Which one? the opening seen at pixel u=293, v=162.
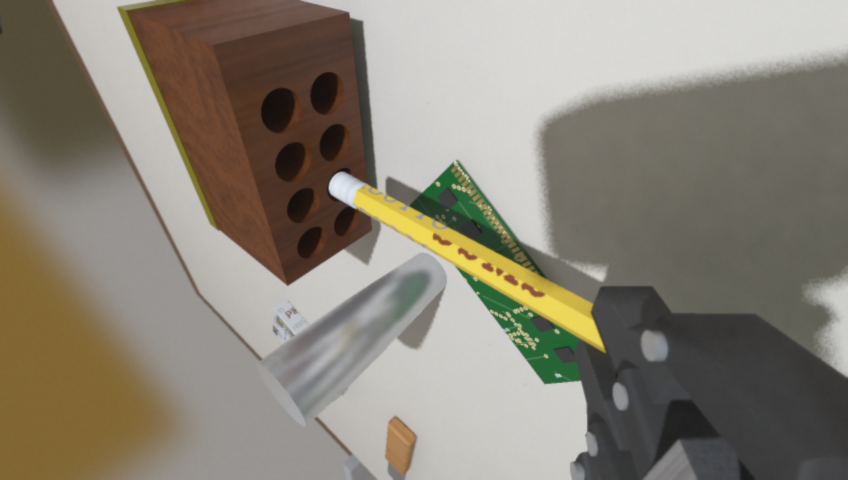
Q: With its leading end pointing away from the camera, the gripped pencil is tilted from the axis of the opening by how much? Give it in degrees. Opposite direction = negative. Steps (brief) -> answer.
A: If it were straight, the gripped pencil would be seen about 46° from end-on
It's seen about 46° from end-on
Its rear end leans 46 - 46 = 0°
=> 0

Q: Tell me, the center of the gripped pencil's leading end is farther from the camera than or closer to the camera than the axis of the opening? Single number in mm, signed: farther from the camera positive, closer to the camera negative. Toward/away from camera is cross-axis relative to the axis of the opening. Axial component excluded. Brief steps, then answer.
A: Leading end at (337, 183), opening at (293, 162)
Gap along the axis ≈ 11.9 mm
Pushed straight in, it lands at (315, 171)
Its miss has a component of 23.6 px farther from the camera
Scale that way ≈ 2.29 px/mm
Offset = 23.6 / 2.29 = 10.3 mm
=> 10.3

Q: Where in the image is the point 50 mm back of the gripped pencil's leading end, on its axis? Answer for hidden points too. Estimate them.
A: (454, 247)

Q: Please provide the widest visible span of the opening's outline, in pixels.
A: 42 px

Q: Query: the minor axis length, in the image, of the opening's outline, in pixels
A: 34 px

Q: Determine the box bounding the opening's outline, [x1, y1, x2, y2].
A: [275, 142, 310, 181]

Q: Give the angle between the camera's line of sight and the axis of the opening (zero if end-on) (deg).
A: 40°

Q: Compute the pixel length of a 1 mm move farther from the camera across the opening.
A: 2.4

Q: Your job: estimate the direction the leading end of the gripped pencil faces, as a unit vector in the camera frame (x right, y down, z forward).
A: [-0.75, -0.43, 0.50]

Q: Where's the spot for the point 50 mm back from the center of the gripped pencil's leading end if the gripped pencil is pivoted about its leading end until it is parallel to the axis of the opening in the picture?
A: (454, 248)

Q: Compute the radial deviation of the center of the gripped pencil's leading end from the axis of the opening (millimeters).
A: 10.4 mm
